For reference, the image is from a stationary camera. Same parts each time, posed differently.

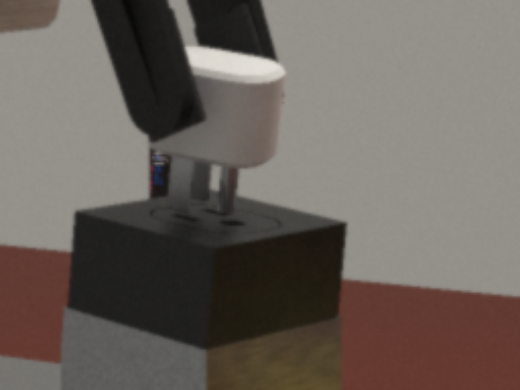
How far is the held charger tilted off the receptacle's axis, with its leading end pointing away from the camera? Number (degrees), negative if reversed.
5.4

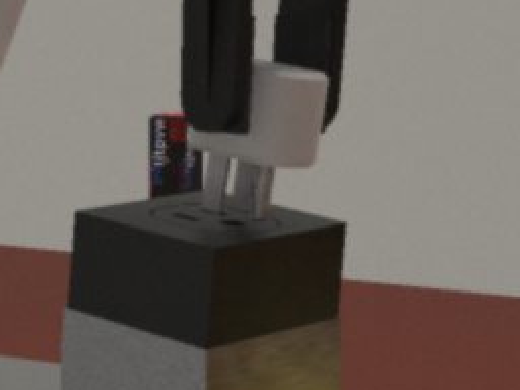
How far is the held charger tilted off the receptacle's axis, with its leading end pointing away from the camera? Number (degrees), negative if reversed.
-4.2

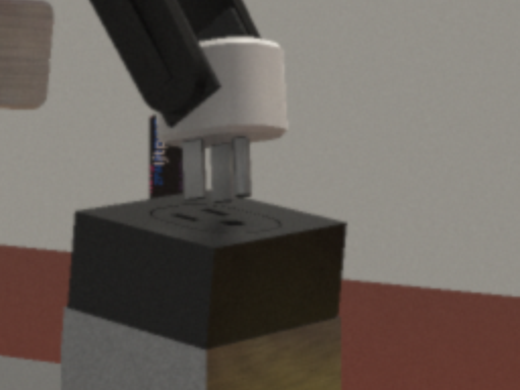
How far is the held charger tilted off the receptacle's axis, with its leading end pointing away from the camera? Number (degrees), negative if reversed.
-17.6

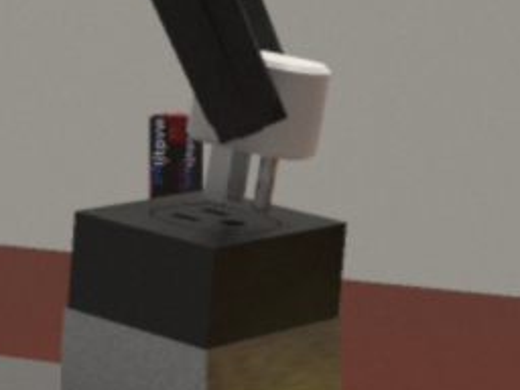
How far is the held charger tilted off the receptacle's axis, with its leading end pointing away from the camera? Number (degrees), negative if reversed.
-2.8

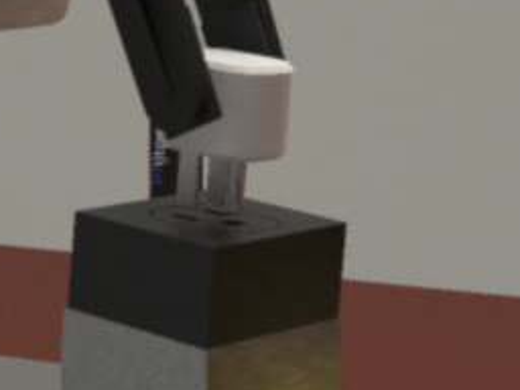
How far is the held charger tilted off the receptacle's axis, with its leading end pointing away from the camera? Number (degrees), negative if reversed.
0.0

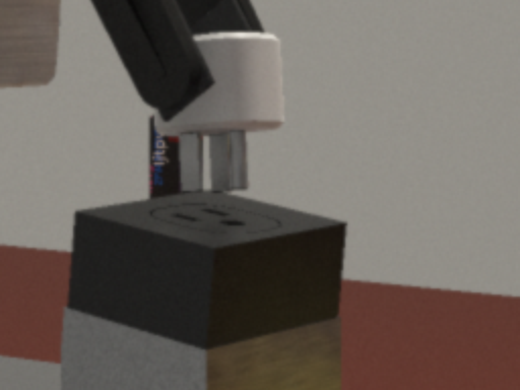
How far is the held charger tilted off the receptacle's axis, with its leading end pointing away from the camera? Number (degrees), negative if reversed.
-13.4

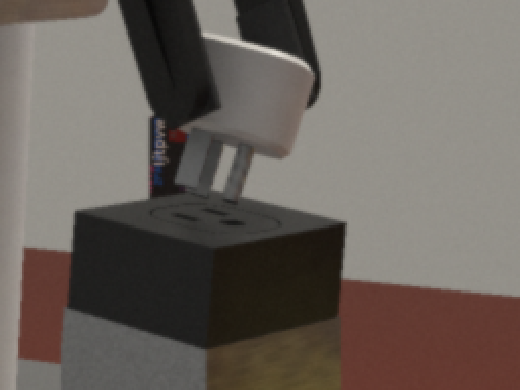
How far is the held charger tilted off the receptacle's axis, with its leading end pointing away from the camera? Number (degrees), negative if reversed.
-17.4
